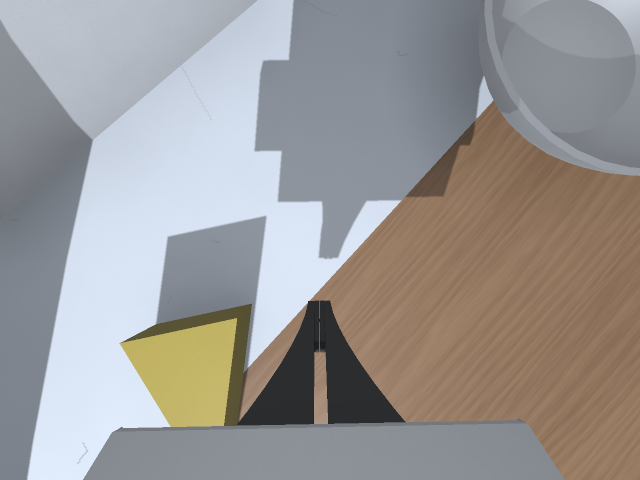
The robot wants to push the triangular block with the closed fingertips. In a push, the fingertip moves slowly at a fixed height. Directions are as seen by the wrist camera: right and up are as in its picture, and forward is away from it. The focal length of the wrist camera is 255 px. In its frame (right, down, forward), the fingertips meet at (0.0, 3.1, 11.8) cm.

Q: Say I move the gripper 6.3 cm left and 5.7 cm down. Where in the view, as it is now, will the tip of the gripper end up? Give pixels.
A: (183, 427)

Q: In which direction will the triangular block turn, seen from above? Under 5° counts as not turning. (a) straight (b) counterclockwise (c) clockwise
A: c
